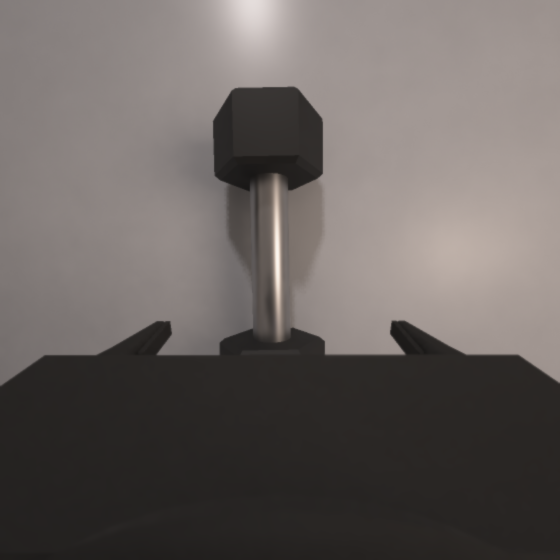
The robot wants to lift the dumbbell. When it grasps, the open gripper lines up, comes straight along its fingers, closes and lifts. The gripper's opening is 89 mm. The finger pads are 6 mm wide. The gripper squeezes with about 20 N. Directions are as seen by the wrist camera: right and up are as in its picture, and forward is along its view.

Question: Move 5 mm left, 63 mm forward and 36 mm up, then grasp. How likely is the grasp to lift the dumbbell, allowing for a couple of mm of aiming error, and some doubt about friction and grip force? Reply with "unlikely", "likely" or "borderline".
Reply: borderline

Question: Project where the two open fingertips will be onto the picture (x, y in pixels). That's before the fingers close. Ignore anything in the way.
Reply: (203, 253) and (342, 253)

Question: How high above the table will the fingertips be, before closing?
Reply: 29 mm

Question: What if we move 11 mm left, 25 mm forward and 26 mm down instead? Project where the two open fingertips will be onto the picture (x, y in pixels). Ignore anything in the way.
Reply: (168, 371) and (347, 371)

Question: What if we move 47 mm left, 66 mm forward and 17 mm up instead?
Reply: (139, 283) and (276, 282)
